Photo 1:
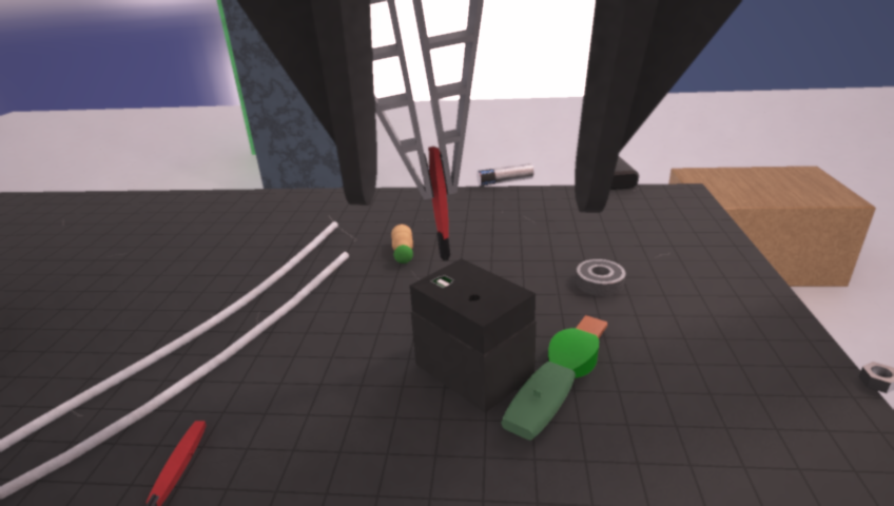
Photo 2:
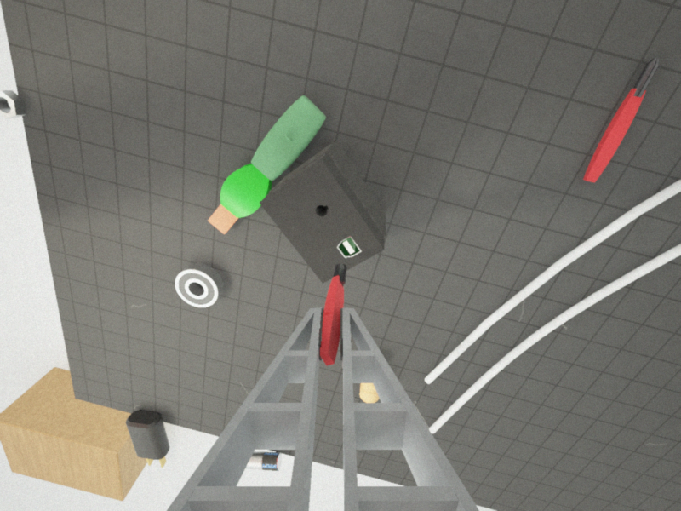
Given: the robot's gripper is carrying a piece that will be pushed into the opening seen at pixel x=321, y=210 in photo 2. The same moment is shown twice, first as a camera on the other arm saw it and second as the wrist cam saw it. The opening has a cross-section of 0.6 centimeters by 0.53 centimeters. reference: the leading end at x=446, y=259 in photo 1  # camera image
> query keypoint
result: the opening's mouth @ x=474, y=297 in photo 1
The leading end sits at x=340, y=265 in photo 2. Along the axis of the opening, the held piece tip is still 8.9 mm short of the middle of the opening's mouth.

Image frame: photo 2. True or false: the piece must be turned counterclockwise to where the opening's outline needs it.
True
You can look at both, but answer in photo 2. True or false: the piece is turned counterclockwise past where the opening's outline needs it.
False
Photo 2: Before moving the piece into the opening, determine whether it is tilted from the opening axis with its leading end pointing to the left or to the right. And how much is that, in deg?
Left, 3°
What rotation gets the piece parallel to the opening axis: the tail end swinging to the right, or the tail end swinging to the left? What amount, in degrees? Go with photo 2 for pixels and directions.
Left, 3°
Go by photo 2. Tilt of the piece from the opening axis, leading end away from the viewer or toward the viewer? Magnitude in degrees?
Toward, 1°
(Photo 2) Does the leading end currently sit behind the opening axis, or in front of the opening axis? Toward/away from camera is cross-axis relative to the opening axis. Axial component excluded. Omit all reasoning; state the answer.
Behind
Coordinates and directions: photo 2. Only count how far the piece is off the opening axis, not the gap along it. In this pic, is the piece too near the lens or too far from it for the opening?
Too far
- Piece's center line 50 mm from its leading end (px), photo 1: x=434, y=159
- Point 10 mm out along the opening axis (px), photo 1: x=473, y=278
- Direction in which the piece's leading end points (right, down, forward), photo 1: [0.10, 0.89, 0.45]
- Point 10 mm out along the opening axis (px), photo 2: x=317, y=219
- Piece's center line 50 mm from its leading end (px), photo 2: x=328, y=347
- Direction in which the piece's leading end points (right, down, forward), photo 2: [0.07, -0.48, 0.87]
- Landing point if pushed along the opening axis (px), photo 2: x=342, y=256
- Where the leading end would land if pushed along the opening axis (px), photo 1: x=447, y=275
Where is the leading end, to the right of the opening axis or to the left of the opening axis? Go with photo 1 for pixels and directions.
Left
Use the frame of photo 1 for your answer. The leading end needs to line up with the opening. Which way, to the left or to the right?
Right
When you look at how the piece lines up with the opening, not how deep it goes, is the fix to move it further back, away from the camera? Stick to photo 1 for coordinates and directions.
No
